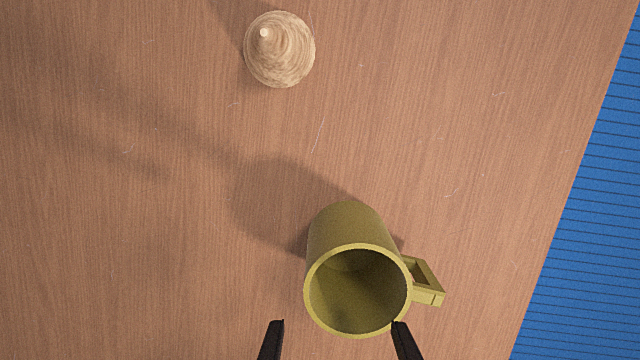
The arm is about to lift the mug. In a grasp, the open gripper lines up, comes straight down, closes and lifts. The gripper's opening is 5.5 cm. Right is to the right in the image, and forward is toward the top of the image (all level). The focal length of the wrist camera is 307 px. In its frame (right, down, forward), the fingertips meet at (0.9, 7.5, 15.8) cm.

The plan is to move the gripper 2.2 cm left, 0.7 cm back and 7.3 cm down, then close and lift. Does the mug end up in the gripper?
Yes.

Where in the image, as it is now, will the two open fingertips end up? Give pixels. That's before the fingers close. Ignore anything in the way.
(266, 263) and (339, 263)
